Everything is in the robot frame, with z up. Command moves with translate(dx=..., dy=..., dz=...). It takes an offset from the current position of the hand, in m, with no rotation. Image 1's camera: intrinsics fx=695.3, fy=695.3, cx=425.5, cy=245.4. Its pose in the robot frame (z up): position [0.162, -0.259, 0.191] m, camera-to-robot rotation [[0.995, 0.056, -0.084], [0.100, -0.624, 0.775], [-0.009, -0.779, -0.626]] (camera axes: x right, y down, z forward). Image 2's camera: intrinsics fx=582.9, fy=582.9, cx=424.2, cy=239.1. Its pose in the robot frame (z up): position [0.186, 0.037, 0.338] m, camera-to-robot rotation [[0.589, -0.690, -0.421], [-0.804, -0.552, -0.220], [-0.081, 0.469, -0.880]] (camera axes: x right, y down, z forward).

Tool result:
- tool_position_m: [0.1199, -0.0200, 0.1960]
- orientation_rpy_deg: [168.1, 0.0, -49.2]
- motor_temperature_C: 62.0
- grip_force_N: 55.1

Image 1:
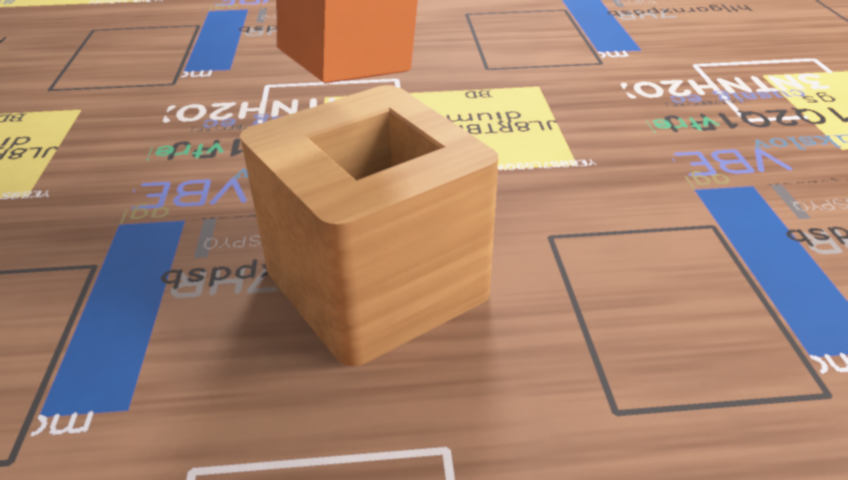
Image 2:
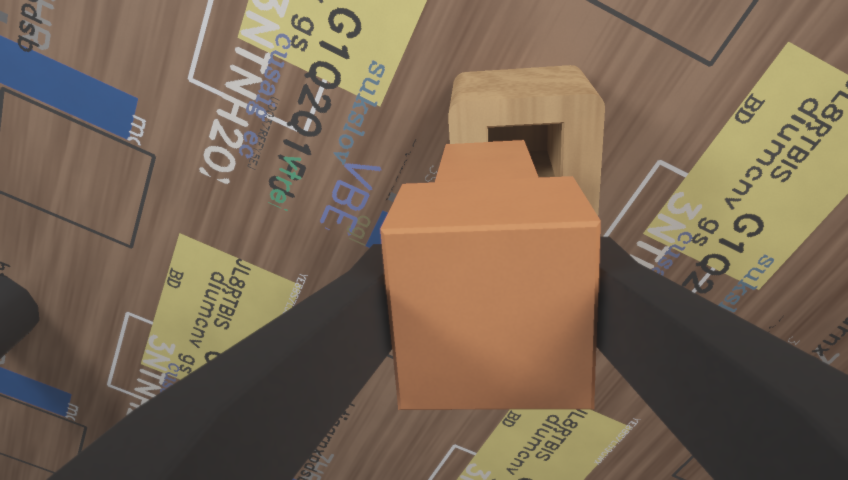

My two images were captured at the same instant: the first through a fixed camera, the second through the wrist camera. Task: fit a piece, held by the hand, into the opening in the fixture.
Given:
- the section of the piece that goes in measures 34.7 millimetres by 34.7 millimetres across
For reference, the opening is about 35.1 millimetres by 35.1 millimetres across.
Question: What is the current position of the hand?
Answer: [0.1199, -0.0200, 0.1960]

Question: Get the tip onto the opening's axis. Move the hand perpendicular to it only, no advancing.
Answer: translate(dx=0.0121, dy=-0.0149, dz=0.0000)
